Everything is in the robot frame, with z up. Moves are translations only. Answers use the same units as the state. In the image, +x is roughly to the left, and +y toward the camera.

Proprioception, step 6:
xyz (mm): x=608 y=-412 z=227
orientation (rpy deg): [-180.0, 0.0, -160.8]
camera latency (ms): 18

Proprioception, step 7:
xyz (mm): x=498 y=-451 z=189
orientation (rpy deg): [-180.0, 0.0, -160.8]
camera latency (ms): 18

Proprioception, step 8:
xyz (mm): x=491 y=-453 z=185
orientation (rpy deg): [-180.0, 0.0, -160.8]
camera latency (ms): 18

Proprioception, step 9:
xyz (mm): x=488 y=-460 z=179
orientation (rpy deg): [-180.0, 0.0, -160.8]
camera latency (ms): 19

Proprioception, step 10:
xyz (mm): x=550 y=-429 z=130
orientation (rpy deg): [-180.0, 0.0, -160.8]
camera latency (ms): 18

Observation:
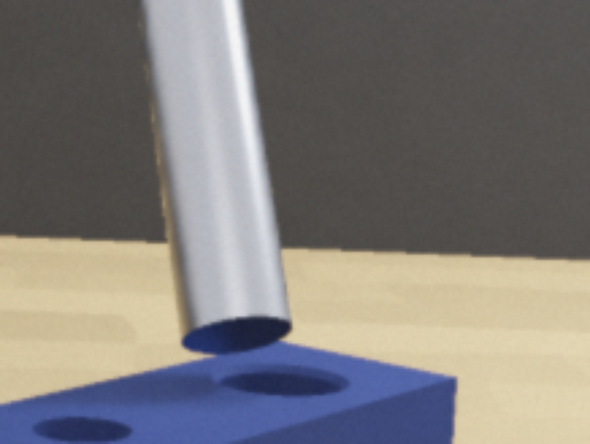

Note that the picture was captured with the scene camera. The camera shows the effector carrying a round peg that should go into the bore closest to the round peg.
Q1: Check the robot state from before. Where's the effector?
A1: x=550 y=-429 z=130
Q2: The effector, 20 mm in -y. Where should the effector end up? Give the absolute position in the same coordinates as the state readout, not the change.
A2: x=550 y=-449 z=130
